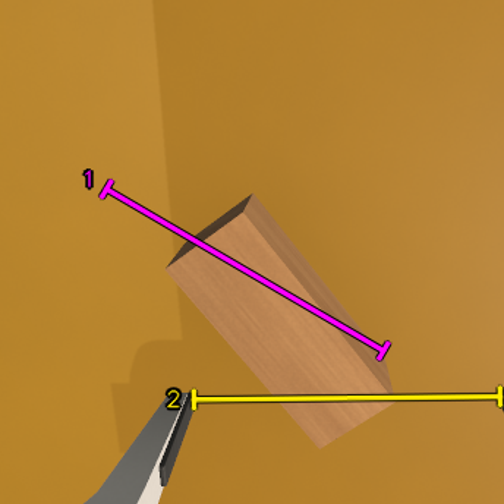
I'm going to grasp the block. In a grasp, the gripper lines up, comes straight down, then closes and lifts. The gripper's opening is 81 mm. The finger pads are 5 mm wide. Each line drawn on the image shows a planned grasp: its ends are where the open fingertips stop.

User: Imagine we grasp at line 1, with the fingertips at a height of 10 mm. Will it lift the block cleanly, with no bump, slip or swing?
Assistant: No
